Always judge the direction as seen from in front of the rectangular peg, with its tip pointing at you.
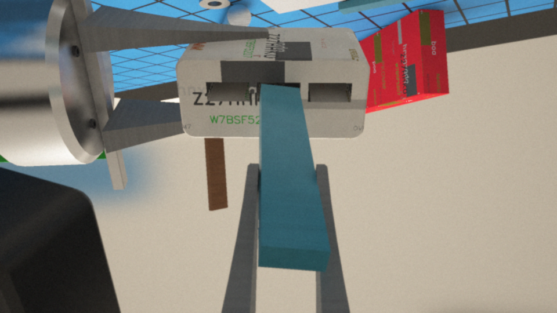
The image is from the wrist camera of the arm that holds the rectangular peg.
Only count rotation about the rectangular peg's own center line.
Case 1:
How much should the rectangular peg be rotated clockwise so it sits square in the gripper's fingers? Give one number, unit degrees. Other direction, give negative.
7.7
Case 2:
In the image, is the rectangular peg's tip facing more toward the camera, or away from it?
away
